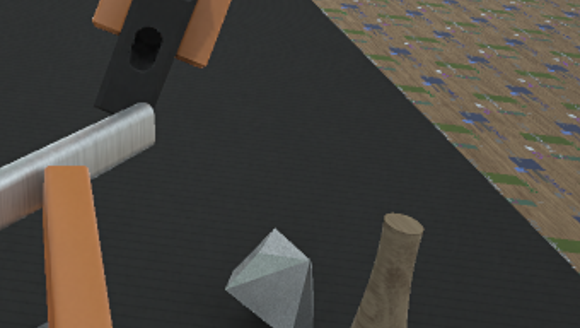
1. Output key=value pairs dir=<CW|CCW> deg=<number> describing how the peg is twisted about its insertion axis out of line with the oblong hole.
dir=CCW deg=26
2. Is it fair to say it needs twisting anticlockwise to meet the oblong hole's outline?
No
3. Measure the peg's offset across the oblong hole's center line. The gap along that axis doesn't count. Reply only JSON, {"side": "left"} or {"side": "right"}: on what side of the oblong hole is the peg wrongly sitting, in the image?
{"side": "right"}
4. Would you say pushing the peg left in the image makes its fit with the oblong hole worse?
No
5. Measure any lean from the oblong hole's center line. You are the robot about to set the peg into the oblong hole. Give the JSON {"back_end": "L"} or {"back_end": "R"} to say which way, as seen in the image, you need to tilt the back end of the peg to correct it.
{"back_end": "R"}
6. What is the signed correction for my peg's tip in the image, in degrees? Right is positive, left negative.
-25°
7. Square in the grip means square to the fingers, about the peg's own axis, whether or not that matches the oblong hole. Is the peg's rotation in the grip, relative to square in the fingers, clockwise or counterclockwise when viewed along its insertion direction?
Counterclockwise
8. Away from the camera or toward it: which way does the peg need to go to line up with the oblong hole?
toward
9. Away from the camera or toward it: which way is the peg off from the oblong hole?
away
